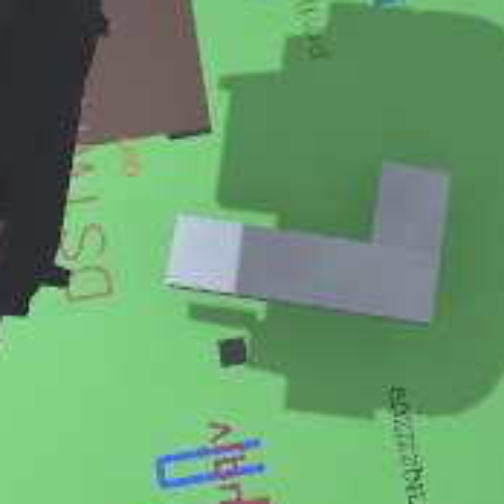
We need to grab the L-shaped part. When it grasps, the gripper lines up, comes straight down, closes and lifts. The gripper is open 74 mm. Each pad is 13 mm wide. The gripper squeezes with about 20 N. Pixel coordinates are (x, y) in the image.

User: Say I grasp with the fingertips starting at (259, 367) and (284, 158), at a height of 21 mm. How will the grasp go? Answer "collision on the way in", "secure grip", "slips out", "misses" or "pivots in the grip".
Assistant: misses
